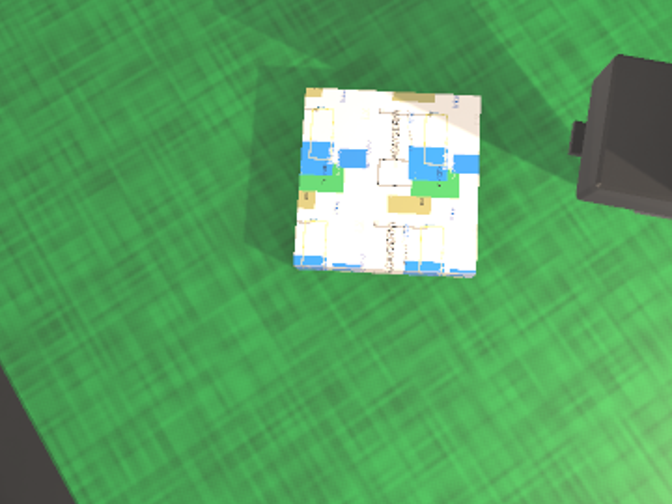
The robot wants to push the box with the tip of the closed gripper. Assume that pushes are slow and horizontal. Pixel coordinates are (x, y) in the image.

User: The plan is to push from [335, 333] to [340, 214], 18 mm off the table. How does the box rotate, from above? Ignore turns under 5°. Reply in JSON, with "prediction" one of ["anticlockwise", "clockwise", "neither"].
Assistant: {"prediction": "clockwise"}
